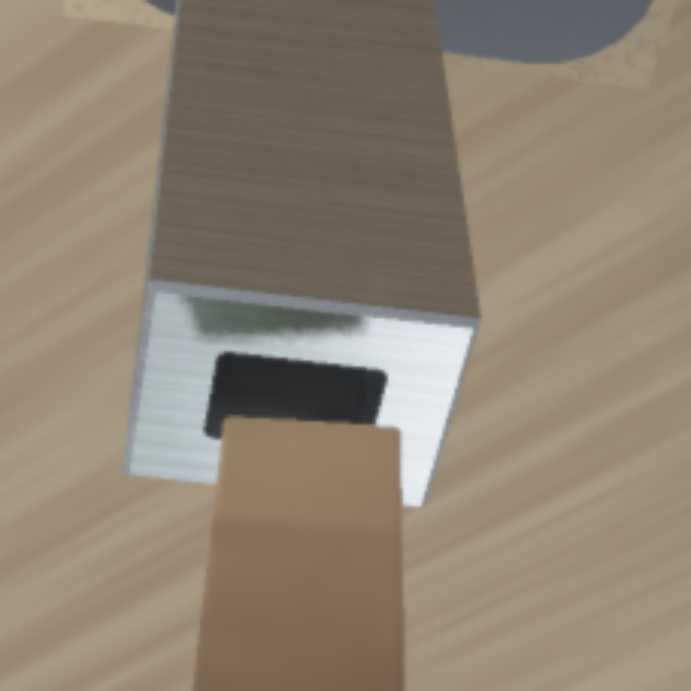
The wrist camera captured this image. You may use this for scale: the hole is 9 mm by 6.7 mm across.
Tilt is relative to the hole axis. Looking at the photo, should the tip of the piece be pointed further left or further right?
It should be pointed further left.
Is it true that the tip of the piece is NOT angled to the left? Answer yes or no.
yes
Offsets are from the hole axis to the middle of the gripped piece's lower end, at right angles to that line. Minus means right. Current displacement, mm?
-0.8 mm
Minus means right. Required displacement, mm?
0.8 mm
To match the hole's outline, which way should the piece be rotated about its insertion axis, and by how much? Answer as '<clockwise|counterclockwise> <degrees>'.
clockwise 8.3
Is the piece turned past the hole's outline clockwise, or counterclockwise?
counterclockwise
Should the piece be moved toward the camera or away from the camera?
away from the camera
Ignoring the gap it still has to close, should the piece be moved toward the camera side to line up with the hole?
No
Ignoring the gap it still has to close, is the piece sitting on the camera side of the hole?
Yes
